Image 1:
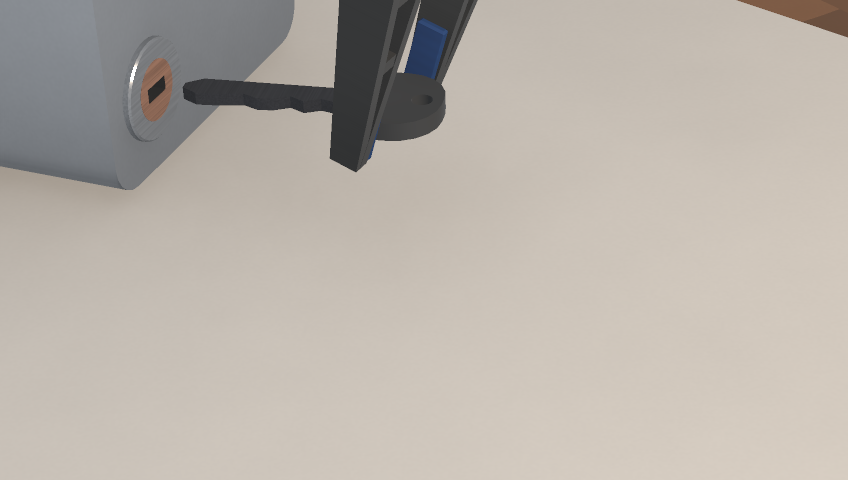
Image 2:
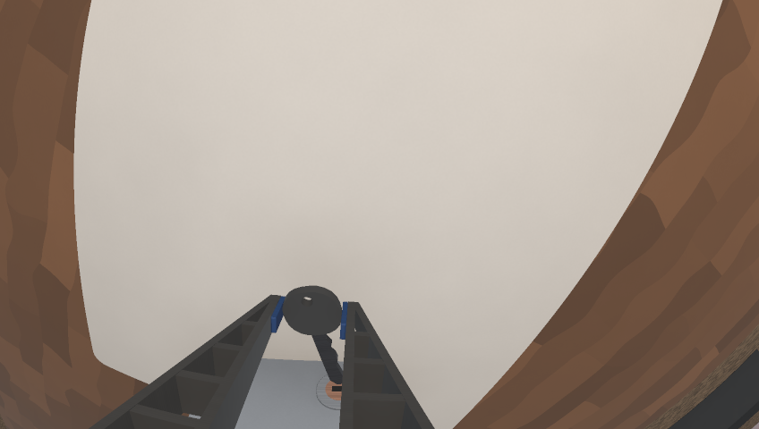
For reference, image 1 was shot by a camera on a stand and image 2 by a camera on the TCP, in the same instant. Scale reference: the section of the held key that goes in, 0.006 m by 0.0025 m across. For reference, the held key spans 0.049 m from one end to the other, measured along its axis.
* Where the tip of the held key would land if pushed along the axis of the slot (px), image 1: (155, 85)
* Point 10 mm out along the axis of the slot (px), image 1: (204, 97)
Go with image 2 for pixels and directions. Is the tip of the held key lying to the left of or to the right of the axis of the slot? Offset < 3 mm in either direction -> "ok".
ok
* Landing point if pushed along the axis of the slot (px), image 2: (340, 390)
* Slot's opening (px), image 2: (339, 388)
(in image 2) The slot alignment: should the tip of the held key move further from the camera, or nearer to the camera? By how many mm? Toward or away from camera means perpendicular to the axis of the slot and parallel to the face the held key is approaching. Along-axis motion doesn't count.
1.0 mm further
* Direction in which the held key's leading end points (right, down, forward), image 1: [-0.98, -0.08, 0.20]
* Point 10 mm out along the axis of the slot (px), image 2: (338, 374)
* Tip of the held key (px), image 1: (184, 90)
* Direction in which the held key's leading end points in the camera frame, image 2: [0.18, 0.87, 0.46]
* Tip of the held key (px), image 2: (339, 381)
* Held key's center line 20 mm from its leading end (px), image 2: (326, 349)
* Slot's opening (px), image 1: (156, 89)
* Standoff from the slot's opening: 6.3 mm
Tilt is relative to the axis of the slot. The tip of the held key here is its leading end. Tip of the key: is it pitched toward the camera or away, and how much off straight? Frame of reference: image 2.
Toward, 1.5°
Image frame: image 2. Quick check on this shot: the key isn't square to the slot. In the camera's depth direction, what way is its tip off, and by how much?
Toward the camera, 1.5°
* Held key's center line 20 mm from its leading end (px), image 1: (288, 98)
